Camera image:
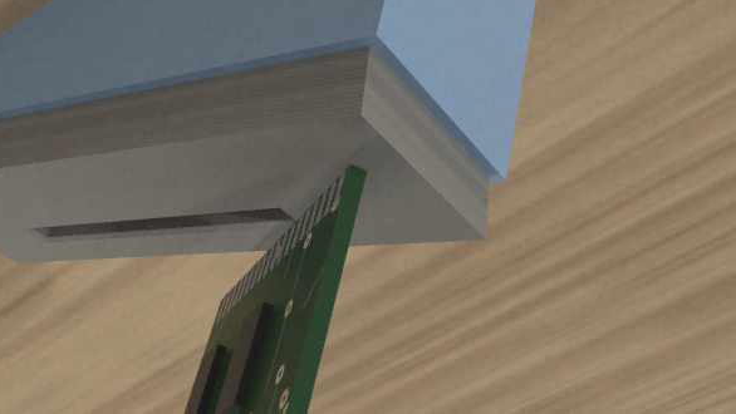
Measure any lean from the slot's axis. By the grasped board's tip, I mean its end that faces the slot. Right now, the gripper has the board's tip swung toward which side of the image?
Right

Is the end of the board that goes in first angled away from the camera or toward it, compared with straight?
away

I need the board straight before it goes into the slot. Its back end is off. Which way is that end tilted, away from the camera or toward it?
Toward the camera.

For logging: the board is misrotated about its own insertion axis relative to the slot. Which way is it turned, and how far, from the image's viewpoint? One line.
counterclockwise 38 degrees

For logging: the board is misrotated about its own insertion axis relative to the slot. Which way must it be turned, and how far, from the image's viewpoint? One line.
clockwise 38 degrees

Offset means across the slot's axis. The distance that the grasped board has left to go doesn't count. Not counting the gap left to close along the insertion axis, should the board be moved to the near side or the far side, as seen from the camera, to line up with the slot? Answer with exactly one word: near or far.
far

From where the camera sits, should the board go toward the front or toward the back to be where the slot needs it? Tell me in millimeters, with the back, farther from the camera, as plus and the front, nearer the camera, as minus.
+13 mm

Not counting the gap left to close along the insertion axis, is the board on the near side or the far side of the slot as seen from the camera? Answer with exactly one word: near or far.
near

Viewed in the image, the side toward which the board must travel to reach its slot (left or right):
Left

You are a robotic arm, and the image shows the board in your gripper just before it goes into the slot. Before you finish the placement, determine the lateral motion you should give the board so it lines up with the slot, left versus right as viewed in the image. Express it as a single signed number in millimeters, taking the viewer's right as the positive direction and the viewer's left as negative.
-15 mm

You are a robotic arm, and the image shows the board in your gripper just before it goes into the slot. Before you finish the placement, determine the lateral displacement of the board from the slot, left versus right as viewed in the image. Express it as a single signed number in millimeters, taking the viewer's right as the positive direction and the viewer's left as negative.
+15 mm
